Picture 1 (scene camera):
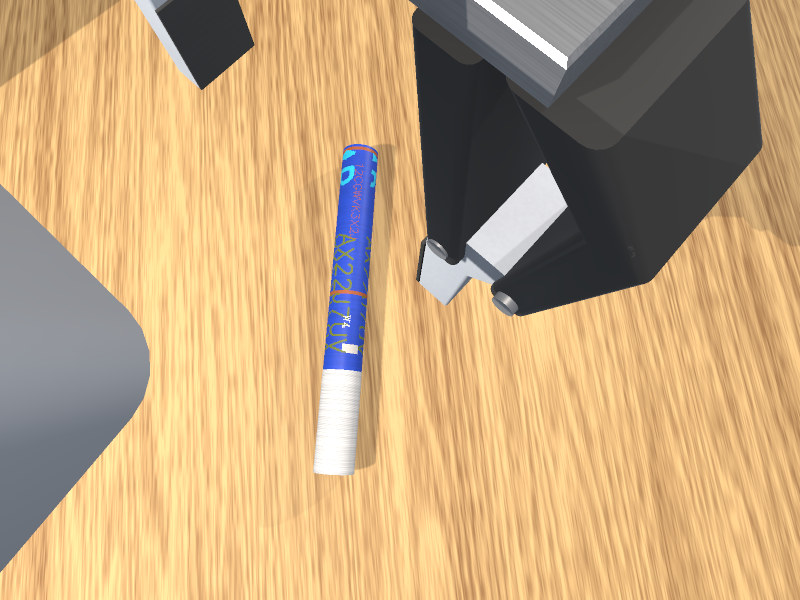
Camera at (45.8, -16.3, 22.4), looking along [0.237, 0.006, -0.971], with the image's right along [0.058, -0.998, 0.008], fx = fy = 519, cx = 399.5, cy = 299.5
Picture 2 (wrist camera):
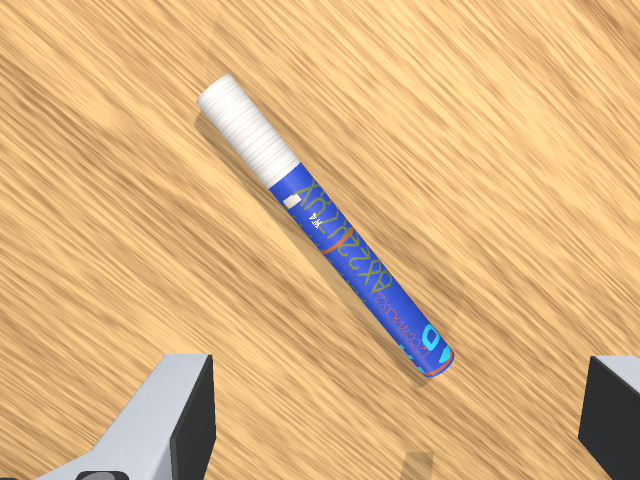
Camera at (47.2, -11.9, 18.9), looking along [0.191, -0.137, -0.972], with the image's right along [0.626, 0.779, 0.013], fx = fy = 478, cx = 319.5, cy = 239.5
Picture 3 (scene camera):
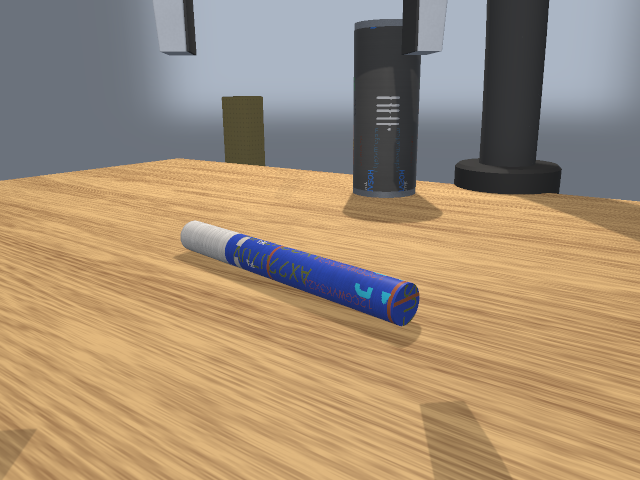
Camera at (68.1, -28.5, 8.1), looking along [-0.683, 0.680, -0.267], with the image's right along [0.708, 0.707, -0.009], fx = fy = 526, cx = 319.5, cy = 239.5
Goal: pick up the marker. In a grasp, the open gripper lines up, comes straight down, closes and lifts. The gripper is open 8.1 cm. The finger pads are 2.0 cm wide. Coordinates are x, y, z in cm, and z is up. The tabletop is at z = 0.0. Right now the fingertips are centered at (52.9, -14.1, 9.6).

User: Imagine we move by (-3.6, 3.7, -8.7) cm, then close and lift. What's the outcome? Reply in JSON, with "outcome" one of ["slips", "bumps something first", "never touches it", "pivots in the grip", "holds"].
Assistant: {"outcome": "bumps something first"}
